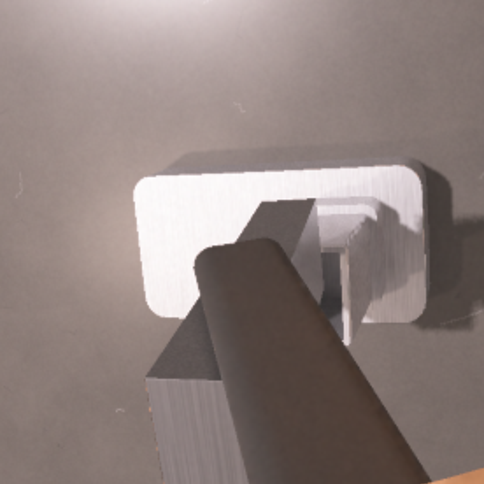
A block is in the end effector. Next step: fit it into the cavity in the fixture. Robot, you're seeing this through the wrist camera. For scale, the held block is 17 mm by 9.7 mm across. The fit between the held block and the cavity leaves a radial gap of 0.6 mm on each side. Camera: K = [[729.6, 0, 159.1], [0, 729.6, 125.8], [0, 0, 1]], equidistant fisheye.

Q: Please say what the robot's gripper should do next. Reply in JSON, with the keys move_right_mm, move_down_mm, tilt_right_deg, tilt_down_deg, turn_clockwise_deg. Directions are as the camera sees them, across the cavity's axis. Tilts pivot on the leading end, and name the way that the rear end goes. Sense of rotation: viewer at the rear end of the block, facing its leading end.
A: {"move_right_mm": 2.1, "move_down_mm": 13.6, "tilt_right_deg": -6, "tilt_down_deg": -4, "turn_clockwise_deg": 0}
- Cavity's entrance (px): [314, 297]
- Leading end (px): [293, 245]
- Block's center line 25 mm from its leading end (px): [267, 305]
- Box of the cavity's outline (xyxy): [285, 252, 344, 340]
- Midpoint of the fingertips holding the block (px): [247, 340]
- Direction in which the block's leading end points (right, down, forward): [0.32, -0.20, 0.93]
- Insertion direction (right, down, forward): [0.42, -0.12, 0.90]
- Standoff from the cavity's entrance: 11.4 mm
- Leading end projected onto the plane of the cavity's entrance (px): [308, 229]
